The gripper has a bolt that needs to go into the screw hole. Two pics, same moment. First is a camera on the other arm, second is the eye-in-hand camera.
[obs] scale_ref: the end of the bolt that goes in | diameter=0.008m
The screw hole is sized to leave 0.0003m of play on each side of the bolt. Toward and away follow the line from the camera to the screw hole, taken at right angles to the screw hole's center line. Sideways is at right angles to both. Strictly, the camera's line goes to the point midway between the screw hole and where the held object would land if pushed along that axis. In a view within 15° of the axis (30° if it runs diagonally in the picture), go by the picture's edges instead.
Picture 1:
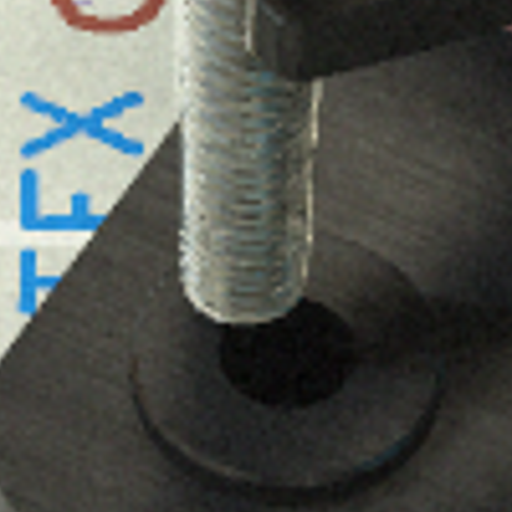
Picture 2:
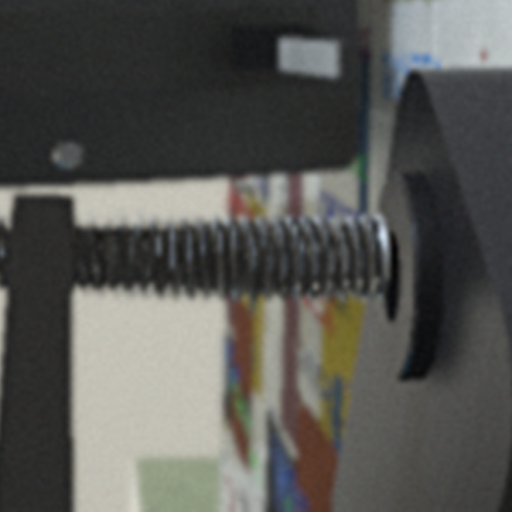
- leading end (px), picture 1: (243, 277)
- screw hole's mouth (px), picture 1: (287, 351)
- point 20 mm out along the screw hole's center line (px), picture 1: (299, 146)
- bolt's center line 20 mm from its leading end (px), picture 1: (251, 67)
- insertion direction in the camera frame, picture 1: [0.00, 0.56, 0.83]
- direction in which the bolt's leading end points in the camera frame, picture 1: [0.00, 0.56, 0.83]
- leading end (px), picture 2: (381, 256)
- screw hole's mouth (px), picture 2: (391, 277)
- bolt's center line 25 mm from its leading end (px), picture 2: (95, 257)
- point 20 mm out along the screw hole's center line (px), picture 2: (170, 279)
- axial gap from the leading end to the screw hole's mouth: 2 mm
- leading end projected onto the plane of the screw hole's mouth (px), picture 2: (402, 256)
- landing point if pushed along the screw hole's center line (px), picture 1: (243, 294)
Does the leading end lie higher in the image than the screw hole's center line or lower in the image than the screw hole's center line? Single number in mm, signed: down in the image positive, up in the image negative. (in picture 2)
-2
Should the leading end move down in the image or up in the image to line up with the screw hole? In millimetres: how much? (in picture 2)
down, 2 mm
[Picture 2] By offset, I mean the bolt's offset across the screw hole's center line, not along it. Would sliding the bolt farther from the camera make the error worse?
No
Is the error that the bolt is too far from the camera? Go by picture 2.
No
